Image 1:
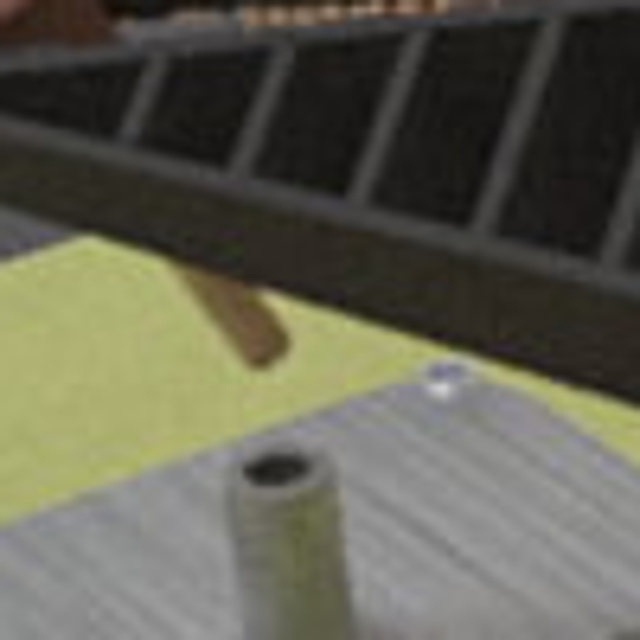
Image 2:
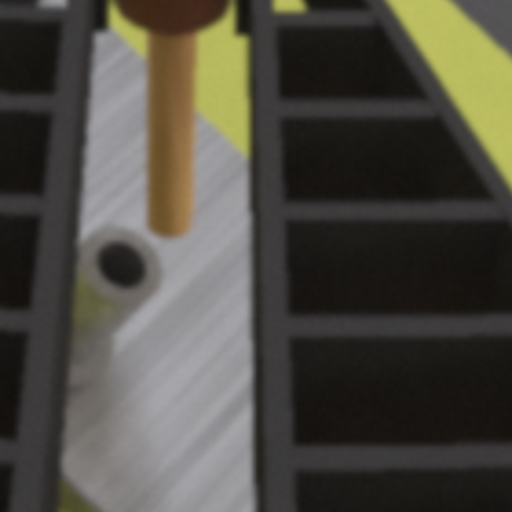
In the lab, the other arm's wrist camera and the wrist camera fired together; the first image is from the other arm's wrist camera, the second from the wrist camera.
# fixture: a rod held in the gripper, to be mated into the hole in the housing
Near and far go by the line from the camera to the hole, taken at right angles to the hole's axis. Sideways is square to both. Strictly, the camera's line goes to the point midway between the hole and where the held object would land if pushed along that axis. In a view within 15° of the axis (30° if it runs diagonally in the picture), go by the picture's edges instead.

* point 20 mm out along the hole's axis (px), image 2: (213, 168)
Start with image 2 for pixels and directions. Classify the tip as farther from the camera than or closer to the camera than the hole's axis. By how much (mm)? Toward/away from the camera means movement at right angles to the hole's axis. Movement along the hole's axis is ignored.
closer, 0.1 mm
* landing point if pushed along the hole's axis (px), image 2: (125, 269)
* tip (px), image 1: (268, 350)
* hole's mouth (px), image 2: (121, 264)
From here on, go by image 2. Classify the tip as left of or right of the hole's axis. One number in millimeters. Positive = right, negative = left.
0.6
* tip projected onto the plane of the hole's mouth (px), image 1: (284, 467)
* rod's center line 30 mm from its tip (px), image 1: (65, 80)
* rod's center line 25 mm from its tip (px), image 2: (172, 22)
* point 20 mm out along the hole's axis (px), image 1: (243, 230)
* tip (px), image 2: (169, 223)
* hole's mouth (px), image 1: (277, 469)
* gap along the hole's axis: 10.0 mm
